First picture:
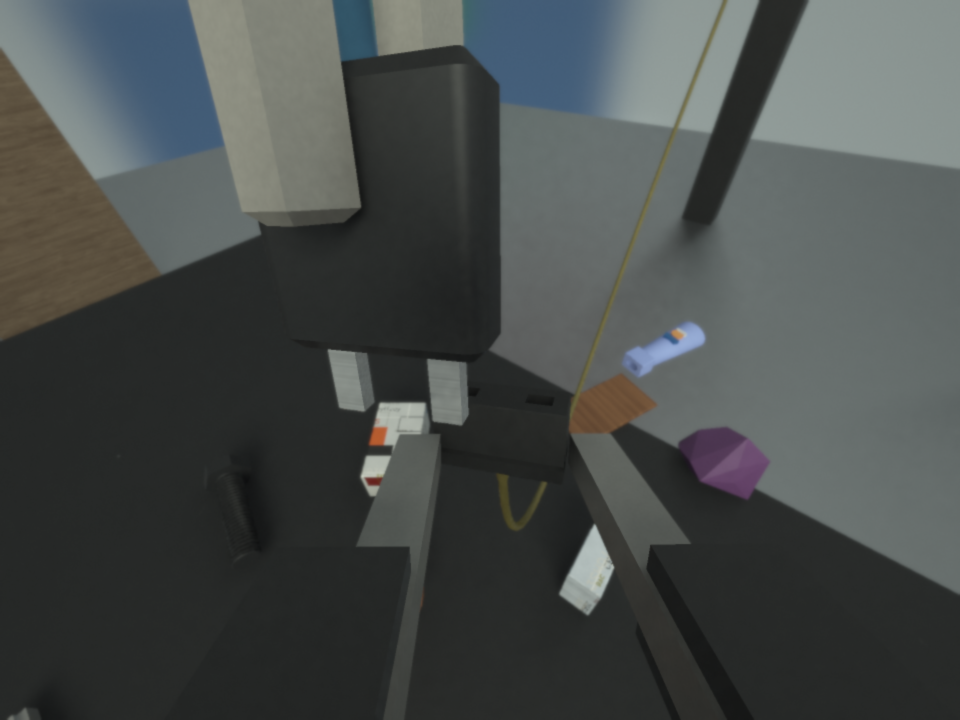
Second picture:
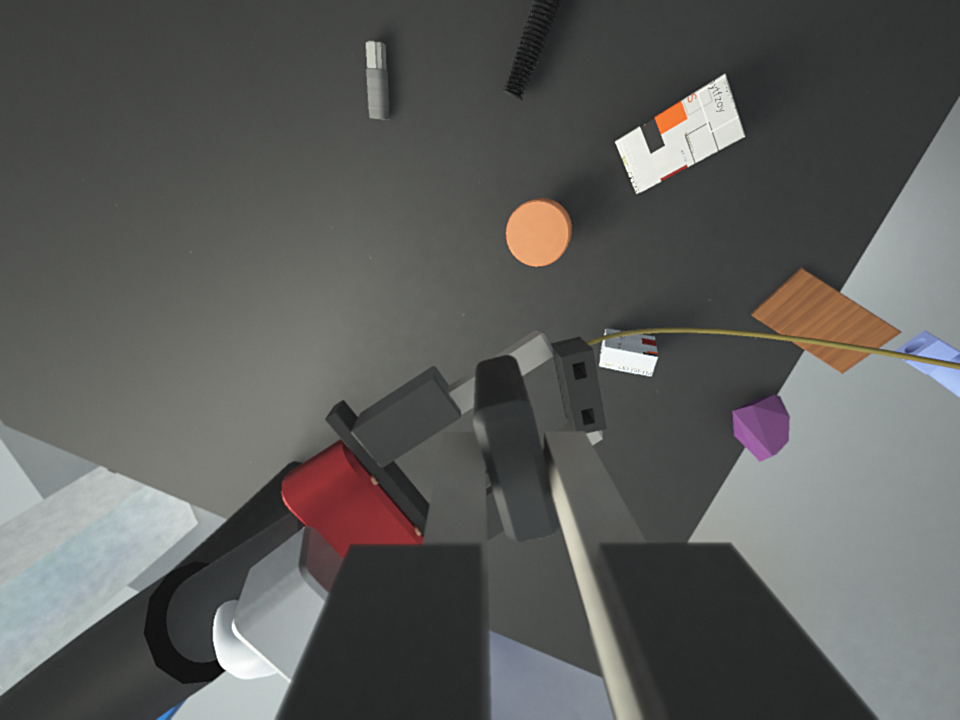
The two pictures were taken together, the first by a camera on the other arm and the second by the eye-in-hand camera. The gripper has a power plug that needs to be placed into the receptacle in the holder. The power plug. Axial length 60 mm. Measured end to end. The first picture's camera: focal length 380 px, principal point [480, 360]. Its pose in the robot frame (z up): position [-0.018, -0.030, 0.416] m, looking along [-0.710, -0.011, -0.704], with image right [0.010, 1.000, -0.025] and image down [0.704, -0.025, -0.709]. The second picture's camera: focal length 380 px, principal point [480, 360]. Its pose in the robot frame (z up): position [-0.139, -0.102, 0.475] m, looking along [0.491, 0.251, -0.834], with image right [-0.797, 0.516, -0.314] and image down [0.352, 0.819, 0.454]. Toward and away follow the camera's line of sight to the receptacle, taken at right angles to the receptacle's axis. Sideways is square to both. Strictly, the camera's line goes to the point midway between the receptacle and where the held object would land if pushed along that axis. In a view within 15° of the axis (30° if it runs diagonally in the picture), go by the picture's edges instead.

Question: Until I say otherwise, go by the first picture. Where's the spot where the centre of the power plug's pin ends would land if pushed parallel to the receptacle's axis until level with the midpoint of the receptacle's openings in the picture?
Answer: [407, 456]
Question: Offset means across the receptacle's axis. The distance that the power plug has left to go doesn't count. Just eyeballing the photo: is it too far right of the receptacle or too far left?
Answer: It's too far left.
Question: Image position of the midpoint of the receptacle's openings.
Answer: [502, 395]
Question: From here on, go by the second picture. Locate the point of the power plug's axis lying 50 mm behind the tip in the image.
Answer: [516, 461]
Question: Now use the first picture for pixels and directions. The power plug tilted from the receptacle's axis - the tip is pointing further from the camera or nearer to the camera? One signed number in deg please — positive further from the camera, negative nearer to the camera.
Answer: 0
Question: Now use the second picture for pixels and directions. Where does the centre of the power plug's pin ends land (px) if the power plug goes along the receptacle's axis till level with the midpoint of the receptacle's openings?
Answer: [503, 382]
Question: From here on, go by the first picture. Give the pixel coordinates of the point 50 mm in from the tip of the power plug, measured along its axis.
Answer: [368, 144]
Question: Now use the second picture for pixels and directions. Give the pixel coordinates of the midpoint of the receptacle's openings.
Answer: [584, 394]
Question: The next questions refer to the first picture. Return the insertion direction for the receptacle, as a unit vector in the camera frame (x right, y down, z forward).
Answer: [0.03, 0.92, 0.40]
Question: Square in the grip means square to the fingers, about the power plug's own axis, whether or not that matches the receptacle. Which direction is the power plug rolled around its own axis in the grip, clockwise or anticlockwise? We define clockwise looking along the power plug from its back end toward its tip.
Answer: Anticlockwise
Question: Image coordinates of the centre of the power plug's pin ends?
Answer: [402, 413]
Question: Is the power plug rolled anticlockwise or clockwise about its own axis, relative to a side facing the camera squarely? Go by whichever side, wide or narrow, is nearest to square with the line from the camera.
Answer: Clockwise
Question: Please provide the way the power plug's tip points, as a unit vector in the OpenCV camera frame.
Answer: [0.03, 0.92, 0.40]
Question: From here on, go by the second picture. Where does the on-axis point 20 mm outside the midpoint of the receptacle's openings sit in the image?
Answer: [597, 414]
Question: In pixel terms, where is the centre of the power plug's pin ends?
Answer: [504, 392]
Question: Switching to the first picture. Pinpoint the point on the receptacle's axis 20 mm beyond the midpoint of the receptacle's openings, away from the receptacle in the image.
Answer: [501, 329]
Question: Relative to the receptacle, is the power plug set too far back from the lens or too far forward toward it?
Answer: Too far forward toward the lens, 25.5 mm.
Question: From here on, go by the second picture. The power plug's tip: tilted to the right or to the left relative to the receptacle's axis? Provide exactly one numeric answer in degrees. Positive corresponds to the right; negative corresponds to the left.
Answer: 0
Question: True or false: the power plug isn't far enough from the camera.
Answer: True
